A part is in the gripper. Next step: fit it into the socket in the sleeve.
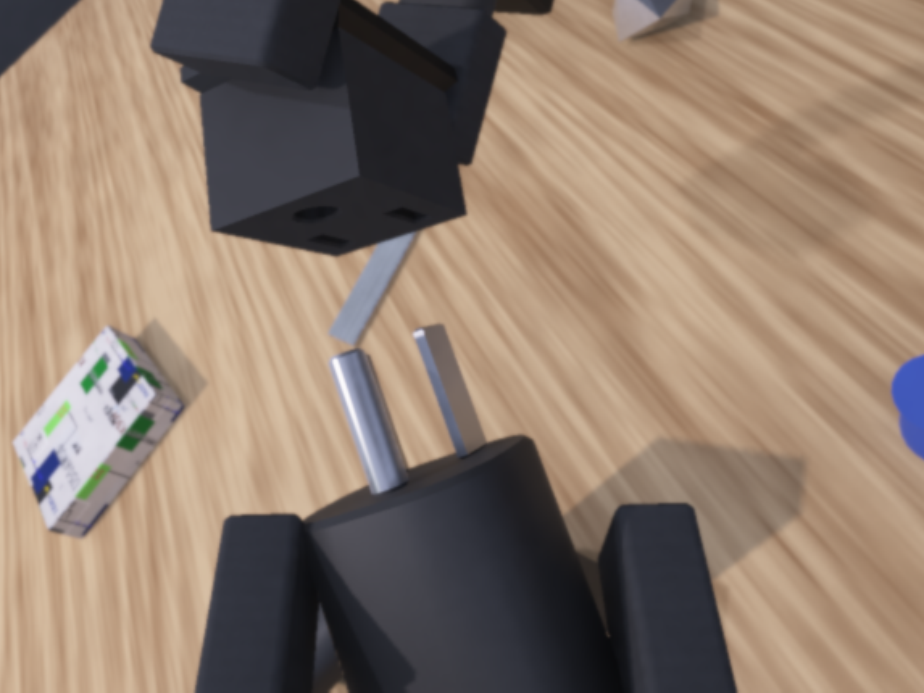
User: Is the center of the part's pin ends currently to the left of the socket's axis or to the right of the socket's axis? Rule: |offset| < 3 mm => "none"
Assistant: none

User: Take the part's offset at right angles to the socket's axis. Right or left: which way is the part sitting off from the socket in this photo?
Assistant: right

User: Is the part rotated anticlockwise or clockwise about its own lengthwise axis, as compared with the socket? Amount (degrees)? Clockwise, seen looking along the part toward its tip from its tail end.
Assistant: 1° clockwise

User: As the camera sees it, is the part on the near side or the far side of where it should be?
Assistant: the far side

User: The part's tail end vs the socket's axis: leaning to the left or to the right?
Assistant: right

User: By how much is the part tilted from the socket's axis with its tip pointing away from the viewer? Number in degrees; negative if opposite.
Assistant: -4

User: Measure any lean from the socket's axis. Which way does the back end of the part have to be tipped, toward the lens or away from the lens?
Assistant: Toward the lens
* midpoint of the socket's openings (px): (346, 222)
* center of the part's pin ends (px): (369, 346)
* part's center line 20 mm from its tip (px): (422, 497)
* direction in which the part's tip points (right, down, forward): [-0.35, -0.92, 0.18]
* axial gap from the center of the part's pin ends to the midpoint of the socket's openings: 0.015 m
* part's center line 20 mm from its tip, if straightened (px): (391, 507)
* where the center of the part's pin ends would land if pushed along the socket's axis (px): (354, 234)
